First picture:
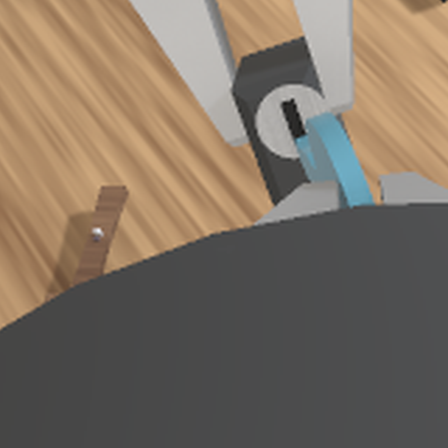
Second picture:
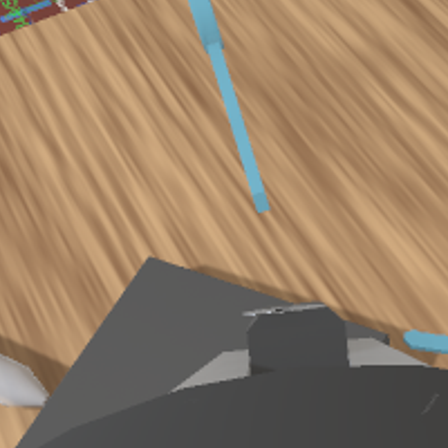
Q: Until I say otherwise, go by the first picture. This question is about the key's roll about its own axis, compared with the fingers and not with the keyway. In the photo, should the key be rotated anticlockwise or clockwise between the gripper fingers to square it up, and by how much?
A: It should be rotated 12° clockwise between the fingers.
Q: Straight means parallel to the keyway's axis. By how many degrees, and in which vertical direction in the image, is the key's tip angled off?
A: 5° down
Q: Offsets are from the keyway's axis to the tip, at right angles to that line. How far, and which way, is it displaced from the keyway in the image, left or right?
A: 2.0 mm right
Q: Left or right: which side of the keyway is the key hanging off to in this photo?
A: right
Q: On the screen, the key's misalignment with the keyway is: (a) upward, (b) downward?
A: (b) downward
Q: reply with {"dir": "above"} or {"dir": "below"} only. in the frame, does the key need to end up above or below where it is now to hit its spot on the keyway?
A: {"dir": "above"}
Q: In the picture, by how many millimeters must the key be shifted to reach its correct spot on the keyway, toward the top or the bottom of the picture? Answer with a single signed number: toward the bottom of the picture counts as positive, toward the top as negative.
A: -1.0 mm
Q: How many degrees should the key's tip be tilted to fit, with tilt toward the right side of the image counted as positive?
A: 10°
